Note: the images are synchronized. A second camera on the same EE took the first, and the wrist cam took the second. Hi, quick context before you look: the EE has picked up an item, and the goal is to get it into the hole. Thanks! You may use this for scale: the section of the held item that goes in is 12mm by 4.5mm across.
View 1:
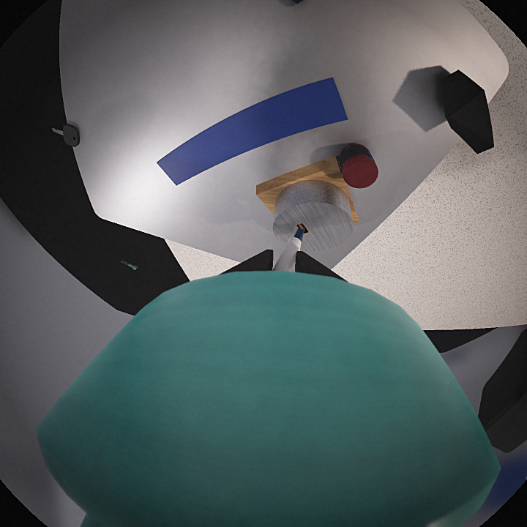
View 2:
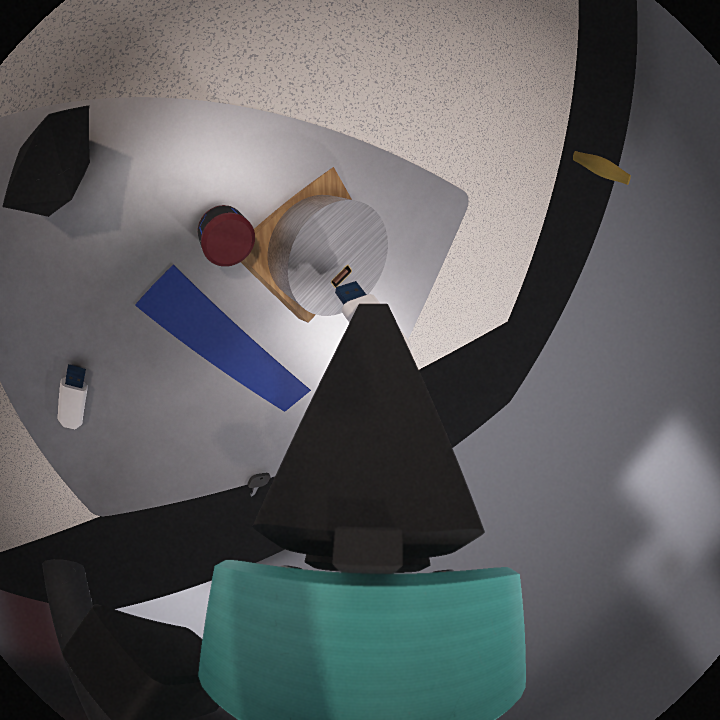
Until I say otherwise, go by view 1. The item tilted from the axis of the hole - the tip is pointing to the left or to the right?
right
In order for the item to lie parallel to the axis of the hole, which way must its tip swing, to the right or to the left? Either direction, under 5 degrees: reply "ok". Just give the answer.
left
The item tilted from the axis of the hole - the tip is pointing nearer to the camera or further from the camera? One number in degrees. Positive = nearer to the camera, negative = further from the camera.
-8
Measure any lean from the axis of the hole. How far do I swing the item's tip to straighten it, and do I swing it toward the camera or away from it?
8°, toward the camera
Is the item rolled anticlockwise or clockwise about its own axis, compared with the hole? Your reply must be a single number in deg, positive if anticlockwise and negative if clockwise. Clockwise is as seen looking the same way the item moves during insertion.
-29
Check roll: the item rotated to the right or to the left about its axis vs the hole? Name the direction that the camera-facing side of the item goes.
right
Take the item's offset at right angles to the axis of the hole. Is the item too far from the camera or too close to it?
Too close to the camera, by 3.5 mm.
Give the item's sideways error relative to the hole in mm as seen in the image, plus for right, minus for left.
-1.7 mm
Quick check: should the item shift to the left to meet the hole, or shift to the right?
It should shift to the right.
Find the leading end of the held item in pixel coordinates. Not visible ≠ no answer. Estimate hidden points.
(300, 233)
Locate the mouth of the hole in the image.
(302, 228)
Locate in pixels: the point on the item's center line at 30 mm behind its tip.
(285, 264)
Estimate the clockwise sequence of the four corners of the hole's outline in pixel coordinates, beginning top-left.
(296, 224), (302, 223), (308, 232), (302, 233)
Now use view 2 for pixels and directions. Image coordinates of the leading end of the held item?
(345, 286)
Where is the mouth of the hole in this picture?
(341, 276)
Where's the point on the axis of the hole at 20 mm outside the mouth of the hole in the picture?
(366, 290)
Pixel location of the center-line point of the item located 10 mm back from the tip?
(355, 300)
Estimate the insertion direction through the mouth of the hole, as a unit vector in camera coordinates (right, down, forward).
[-0.64, -0.52, 0.57]
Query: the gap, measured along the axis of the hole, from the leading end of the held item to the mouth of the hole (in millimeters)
7.6 mm
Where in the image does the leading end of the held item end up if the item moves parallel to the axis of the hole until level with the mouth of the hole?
(336, 281)
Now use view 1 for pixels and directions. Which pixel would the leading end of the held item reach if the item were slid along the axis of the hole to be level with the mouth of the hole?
(300, 225)
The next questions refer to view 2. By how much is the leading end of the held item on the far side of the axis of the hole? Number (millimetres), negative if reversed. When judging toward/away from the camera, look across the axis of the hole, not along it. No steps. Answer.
-1.1
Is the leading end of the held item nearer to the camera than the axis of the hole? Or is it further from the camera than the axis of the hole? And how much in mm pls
nearer, 1.1 mm
